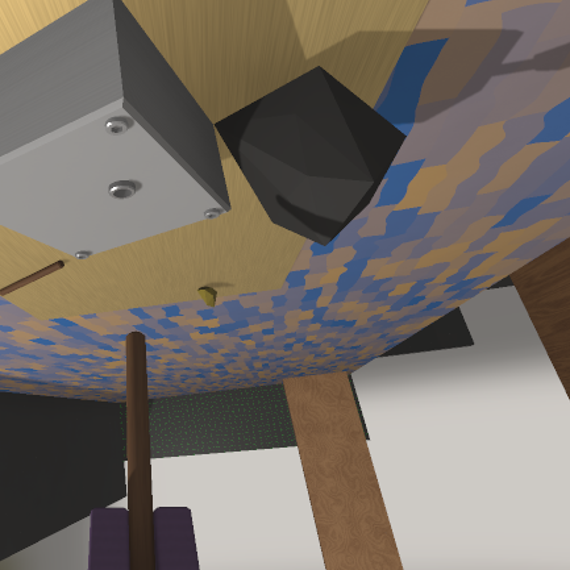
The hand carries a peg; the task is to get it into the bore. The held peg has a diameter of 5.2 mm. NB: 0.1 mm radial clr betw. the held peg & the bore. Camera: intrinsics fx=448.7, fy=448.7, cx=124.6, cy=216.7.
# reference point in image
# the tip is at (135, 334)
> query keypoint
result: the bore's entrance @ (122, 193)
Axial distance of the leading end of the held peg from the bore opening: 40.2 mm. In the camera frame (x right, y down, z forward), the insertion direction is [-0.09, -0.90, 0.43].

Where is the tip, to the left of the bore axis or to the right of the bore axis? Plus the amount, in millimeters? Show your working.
Tip at (135, 334), bore at (122, 193)
Gap along the axis ≈ 40.2 mm
Pushed straight in, it lands at (122, 200)
Its miss has a component of 0.9 px to the left
Scale that way ≈ 3.35 px/mm
Offset = 0.9 / 3.35 = 0.3 mm
Answer: Left, 0.3 mm

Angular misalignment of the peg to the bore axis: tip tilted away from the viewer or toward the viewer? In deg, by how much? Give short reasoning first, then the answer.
If it were straight, the peg would be seen about 79° from end-on
It's seen about 64° from end-on
Its tail end leans 79 - 64 = 15° toward the viewer, so its tip points away from the viewer
Answer: Away, 15 degrees

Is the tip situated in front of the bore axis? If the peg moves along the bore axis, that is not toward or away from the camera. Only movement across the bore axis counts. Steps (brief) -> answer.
Tip at (135, 334), bore at (122, 193)
Gap along the axis ≈ 40.2 mm
Pushed straight in, it lands at (122, 200)
Its miss has a component of 7.3 px away from the viewer
Scale that way ≈ 1.58 px/mm
Offset = 7.3 / 1.58 = 4.6 mm
Answer: No
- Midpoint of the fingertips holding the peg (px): (140, 519)
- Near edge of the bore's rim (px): (122, 188)
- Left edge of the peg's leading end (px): (128, 334)
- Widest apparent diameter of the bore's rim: 18 px
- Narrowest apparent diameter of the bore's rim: 9 px
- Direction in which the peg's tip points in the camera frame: [-0.01, -0.76, 0.65]
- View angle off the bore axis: 61 degrees
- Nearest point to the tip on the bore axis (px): (136, 330)
